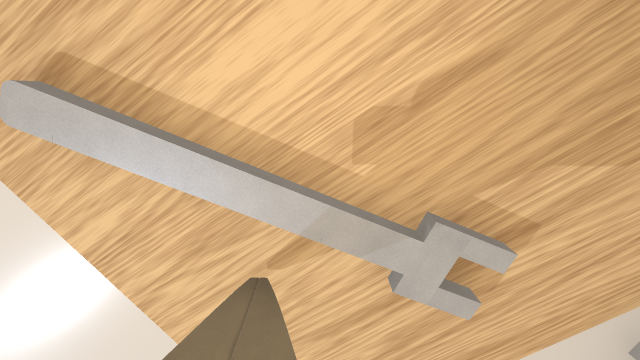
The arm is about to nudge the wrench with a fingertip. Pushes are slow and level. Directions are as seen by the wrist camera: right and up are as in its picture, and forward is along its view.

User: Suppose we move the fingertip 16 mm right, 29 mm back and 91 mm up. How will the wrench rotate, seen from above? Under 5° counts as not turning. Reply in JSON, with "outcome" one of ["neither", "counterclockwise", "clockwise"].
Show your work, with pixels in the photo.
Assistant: The push goes from (259, 280) to (283, 76).
In the photo, it goes mostly up.
The center of mass is at (296, 208).
The push's line passes left of the center of mass.
Pushing up, left of the center of mass, turns it clockwise.
Answer: {"outcome": "clockwise"}
